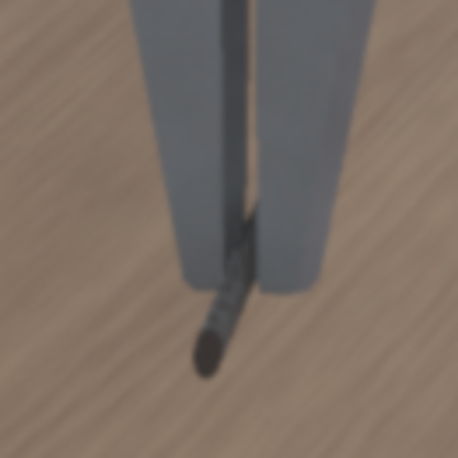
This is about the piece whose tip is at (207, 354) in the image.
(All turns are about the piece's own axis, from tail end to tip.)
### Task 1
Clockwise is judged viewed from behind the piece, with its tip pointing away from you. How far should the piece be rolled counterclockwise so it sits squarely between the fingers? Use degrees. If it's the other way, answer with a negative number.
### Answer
-18
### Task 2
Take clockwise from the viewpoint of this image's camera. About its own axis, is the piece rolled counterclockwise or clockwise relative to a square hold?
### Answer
Clockwise
